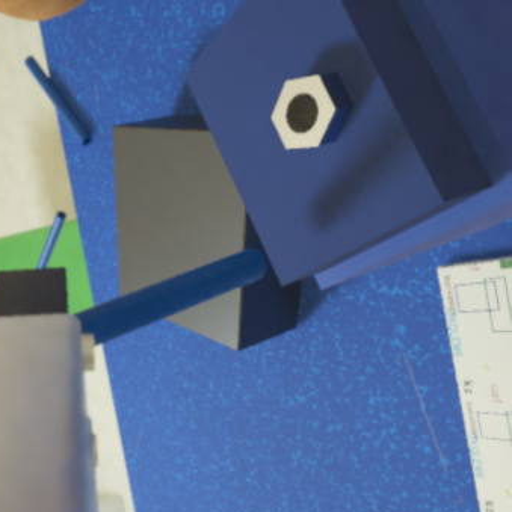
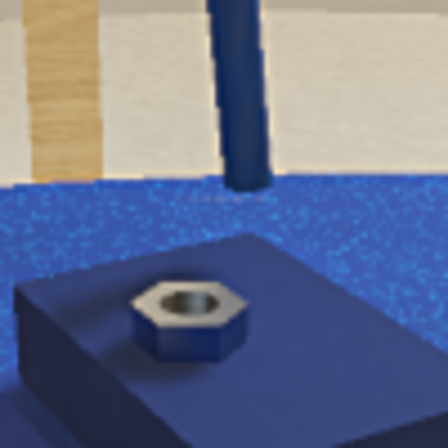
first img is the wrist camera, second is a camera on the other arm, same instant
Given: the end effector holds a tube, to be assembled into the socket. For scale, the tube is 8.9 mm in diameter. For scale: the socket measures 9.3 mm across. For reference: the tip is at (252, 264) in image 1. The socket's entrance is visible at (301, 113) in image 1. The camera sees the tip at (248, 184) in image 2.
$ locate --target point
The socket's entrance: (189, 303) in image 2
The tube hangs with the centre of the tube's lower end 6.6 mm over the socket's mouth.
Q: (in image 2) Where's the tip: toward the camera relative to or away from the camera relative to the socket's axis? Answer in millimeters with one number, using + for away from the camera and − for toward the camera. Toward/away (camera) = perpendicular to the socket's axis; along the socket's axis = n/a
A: +36.8
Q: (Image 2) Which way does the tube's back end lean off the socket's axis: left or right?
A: left
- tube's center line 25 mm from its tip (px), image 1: (187, 289)
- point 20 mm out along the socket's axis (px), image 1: (240, 125)
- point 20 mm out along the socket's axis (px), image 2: (189, 179)
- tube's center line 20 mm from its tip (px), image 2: (239, 75)
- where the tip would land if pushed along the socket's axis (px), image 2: (247, 218)
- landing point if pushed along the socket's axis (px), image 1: (269, 258)
